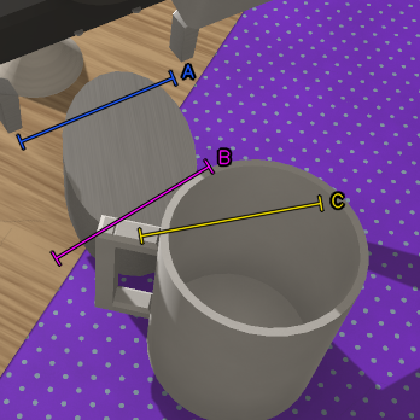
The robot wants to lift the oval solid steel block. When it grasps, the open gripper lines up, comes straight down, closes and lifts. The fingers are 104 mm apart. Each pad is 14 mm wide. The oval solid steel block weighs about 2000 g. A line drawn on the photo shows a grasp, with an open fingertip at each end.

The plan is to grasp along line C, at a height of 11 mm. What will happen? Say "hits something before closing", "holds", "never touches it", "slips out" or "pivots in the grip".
hits something before closing
